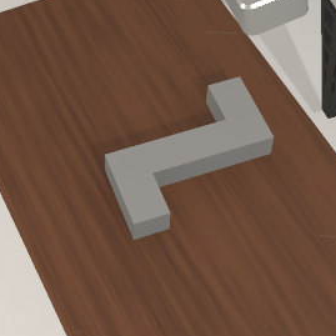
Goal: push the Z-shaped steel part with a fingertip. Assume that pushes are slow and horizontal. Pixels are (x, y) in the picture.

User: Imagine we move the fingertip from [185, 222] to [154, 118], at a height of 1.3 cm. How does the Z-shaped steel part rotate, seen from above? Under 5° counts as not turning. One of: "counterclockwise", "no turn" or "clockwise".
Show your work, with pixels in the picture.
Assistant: In the picture, it goes mostly up.
The center of mass is at [189, 154].
The push's line passes left of the center of mass.
Pushing up, left of the center of mass, turns it clockwise.
Answer: clockwise
